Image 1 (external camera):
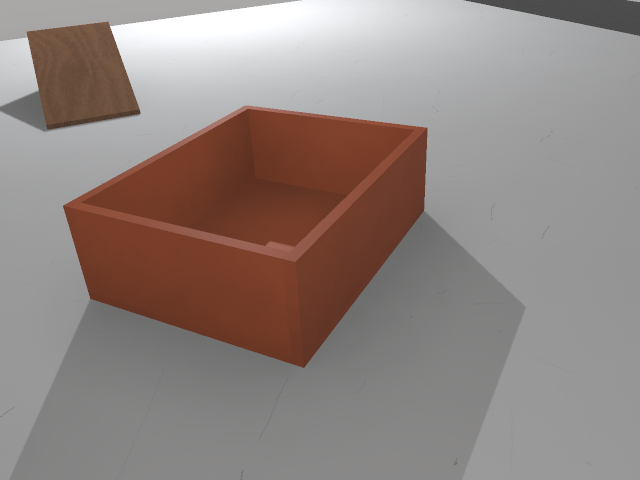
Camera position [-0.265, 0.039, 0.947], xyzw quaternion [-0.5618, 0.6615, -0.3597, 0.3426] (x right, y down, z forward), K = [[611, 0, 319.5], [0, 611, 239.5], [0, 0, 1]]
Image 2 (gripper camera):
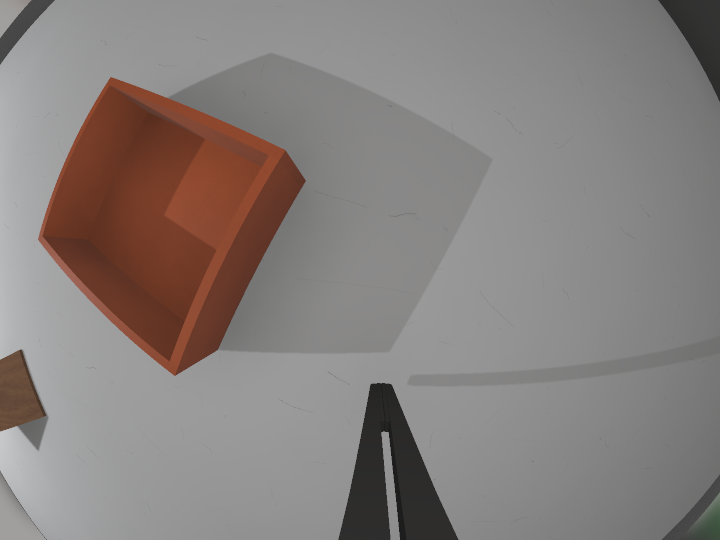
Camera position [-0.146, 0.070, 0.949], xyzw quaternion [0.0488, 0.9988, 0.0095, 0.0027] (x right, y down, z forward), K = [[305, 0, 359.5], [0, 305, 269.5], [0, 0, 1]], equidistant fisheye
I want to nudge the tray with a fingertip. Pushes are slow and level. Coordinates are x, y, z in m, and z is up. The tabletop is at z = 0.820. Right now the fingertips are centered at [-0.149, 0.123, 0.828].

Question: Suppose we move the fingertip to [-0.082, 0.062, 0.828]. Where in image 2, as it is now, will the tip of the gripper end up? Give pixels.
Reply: [213, 262]

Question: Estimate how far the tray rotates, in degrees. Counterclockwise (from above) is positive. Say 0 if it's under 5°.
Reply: 0
